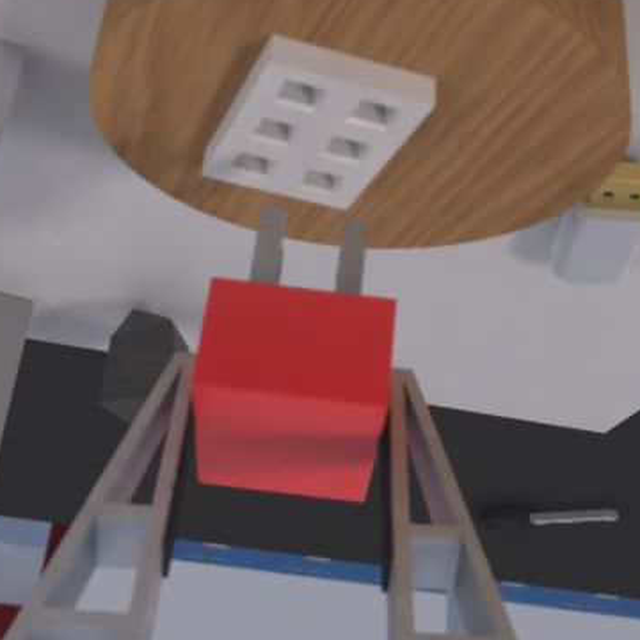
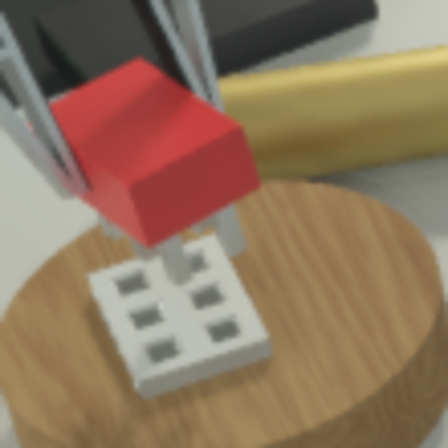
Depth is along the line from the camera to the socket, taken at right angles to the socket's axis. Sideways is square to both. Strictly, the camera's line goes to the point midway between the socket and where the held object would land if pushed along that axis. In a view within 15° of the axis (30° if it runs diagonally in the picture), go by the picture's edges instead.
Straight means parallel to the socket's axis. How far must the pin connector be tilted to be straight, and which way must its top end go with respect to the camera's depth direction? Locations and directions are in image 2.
2 degrees, top end toward the camera

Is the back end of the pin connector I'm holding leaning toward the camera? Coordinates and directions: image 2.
No.

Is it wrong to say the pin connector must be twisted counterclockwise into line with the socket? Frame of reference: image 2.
Yes

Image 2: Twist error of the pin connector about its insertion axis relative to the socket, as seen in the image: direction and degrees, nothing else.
counterclockwise 17°

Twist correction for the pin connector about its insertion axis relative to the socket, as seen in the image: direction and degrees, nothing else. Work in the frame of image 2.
clockwise 17°

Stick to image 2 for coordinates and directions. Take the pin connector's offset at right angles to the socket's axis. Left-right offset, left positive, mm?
-3 mm

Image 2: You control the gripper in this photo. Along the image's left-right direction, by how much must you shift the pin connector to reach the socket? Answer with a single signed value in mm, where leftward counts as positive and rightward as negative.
+3 mm

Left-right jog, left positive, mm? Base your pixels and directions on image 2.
3 mm

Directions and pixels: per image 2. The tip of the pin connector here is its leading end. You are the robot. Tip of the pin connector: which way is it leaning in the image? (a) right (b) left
a

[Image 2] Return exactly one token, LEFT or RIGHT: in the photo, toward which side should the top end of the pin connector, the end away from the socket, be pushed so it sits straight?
RIGHT

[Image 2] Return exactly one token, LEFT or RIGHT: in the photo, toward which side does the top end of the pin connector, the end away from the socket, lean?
LEFT

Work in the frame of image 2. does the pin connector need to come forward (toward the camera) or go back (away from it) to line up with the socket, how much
back, 3 mm
